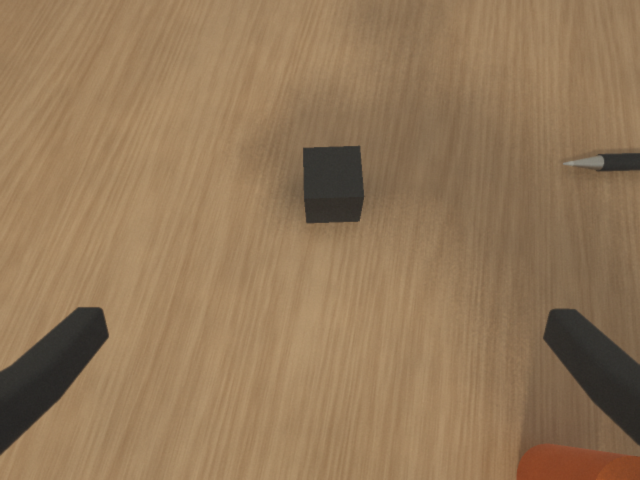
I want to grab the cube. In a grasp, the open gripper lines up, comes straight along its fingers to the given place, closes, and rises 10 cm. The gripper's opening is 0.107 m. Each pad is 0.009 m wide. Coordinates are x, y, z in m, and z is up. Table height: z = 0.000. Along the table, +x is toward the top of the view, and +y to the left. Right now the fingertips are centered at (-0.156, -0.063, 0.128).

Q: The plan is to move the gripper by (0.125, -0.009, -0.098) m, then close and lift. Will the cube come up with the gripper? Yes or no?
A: No

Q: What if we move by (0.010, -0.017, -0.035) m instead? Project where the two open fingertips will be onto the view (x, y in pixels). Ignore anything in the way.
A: (215, 312) and (542, 314)

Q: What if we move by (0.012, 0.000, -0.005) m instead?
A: (123, 282) and (528, 283)

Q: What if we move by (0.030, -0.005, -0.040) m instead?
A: (189, 261) and (488, 261)

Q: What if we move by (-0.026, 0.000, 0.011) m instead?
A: (56, 444) and (598, 448)

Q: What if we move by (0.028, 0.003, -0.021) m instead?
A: (145, 248) and (487, 249)

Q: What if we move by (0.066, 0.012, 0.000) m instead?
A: (106, 105) and (460, 104)

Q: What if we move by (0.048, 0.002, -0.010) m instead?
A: (143, 173) and (492, 173)
